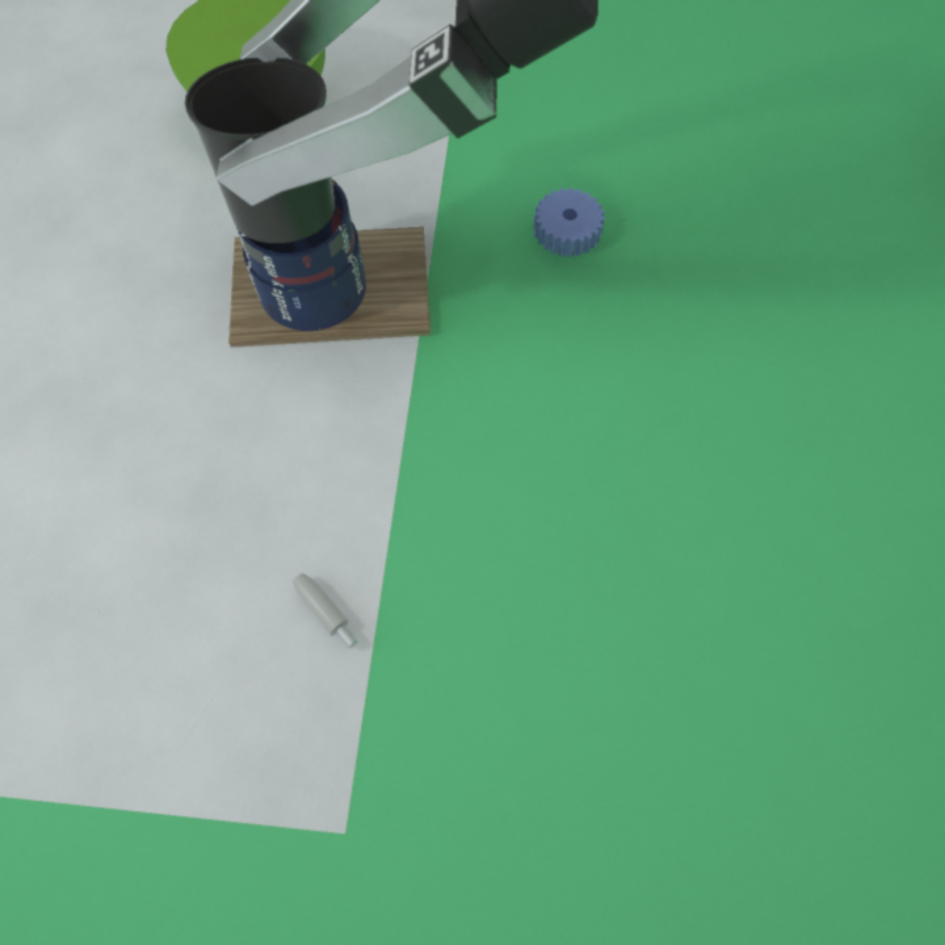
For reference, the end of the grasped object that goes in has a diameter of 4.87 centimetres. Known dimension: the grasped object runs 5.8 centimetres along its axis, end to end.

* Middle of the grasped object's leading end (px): (283, 208)
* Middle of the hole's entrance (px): (291, 211)
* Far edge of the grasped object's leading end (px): (274, 178)
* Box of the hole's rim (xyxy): [238, 171, 343, 253]
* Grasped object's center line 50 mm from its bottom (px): (260, 111)
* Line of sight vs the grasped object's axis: 53°
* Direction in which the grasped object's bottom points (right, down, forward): [0.01, 0.56, 0.83]
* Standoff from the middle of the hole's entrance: 7.9 mm
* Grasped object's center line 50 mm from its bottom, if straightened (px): (259, 125)
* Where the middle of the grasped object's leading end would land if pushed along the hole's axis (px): (286, 220)

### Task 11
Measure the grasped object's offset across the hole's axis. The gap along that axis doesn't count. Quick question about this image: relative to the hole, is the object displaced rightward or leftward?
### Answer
It's displaced leftward.

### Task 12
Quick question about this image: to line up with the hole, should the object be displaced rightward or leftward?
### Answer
It should be displaced rightward.

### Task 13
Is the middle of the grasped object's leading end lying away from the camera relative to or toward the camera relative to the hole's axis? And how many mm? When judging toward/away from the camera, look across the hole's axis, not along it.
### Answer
Toward, 4.9 mm

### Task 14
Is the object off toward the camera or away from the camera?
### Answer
toward the camera

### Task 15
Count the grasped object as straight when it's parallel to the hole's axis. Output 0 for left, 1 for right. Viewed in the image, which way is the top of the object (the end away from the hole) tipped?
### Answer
1

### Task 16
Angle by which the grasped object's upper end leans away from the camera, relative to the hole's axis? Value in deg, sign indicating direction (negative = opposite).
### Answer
+10

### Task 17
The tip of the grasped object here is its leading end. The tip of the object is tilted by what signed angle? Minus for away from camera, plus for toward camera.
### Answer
+10°
